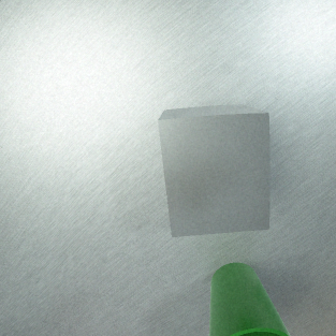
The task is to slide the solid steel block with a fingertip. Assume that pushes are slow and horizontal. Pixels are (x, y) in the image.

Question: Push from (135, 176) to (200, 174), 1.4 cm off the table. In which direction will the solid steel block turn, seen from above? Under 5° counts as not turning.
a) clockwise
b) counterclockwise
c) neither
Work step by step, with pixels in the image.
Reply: In the image, it goes mostly right.
The center of mass is at (211, 161). Projected to the push's height, it's at (208, 153).
The push's line passes below the center of mass.
Pushing right, below the center of mass, turns it counterclockwise.
Answer: b
